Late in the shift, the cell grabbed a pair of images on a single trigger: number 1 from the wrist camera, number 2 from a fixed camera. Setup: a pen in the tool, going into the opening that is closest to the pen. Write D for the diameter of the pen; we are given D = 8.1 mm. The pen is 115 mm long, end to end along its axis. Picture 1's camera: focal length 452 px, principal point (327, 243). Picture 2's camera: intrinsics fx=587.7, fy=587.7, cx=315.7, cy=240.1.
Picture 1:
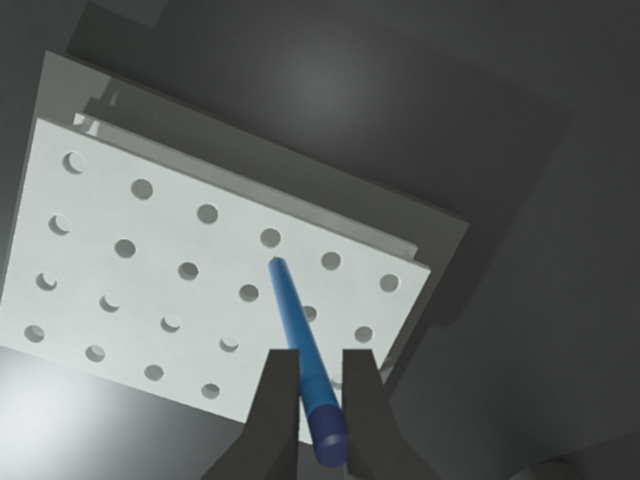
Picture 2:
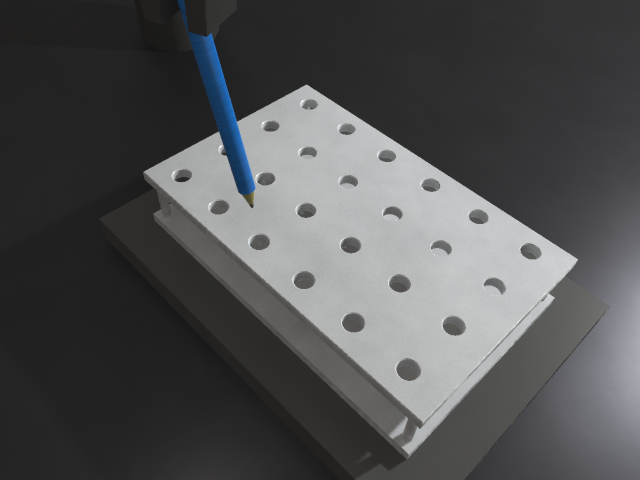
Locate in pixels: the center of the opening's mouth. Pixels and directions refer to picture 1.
(270, 238)
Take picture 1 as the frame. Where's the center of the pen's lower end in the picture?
(274, 256)
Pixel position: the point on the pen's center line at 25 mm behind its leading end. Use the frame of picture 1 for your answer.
(281, 279)
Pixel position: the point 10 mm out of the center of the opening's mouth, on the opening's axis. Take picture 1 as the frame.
(268, 245)
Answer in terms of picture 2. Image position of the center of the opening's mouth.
(259, 241)
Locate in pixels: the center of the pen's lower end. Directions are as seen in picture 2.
(252, 207)
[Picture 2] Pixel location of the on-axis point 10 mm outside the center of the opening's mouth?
(258, 227)
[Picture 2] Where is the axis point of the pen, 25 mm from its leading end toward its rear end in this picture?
(239, 164)
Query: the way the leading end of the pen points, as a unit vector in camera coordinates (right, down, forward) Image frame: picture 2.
[0.15, 0.70, 0.70]
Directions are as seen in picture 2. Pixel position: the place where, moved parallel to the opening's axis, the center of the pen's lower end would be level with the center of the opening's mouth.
(254, 236)
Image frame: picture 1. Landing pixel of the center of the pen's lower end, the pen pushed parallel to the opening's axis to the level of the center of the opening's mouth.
(278, 241)
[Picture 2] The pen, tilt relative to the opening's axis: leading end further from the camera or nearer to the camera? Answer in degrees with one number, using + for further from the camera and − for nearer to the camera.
-5
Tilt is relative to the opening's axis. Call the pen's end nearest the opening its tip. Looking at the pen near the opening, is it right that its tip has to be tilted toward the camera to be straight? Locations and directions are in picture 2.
No
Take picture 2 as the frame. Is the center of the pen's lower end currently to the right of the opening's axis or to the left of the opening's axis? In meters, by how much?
0.0023 m left
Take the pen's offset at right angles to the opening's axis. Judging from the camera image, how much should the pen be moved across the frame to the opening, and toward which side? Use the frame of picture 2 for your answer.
2.3 mm toward the right
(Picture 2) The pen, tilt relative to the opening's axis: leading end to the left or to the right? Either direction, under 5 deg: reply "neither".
right
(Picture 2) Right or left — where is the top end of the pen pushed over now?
It is pushed over to the left.
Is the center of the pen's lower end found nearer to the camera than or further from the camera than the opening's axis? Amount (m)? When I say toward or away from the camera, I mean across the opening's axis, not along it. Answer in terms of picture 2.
0.0033 m further
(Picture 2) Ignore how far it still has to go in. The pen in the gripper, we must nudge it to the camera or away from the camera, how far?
To the camera, 3.3 mm.
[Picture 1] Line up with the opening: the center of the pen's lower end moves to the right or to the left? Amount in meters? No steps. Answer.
0.0040 m left
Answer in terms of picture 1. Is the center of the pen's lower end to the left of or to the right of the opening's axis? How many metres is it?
0.0040 m right
